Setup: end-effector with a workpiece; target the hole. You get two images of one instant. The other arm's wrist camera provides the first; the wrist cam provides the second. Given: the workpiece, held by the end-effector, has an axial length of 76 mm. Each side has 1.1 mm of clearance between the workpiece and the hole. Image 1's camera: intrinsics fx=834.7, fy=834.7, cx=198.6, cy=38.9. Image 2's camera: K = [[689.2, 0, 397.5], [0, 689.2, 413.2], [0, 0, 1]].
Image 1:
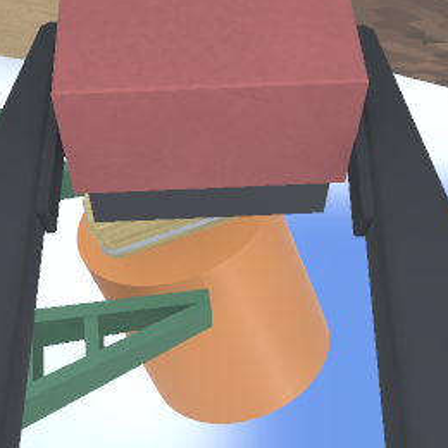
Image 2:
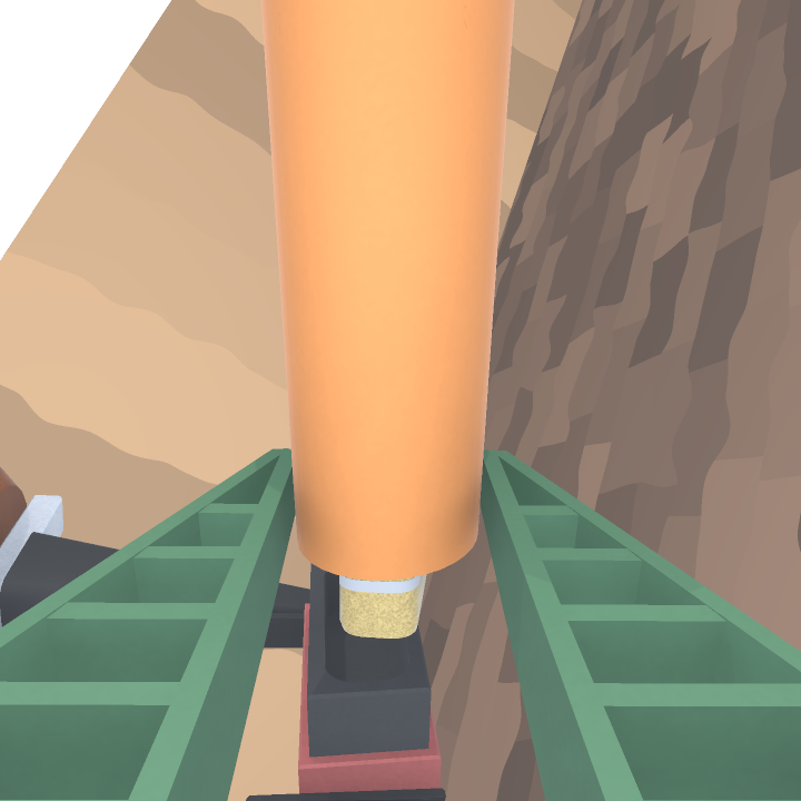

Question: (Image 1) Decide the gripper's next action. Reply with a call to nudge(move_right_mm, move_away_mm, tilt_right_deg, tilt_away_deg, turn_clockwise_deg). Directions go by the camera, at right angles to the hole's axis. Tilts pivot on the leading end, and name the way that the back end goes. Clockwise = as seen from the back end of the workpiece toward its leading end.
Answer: nudge(7.2, -3.3, -11, -1, -12)
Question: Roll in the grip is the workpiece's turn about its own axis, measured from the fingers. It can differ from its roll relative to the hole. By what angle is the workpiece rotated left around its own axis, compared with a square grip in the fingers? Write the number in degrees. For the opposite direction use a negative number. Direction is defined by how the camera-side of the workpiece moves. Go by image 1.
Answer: -7
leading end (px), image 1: (159, 184)
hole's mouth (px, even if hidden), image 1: (206, 169)
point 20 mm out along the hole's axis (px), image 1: (206, 234)
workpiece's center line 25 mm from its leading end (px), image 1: (193, 253)
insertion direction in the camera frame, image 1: [-0.01, -0.66, -0.75]
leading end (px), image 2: (388, 593)
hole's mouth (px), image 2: (363, 614)
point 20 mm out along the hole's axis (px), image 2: (362, 499)
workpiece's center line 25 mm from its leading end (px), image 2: (389, 416)
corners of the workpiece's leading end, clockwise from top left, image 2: (369, 558), (428, 561), (414, 640), (338, 635)
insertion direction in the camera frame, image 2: [-0.01, 0.93, 0.38]
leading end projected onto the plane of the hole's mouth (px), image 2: (388, 645)
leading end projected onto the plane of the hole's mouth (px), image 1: (156, 152)
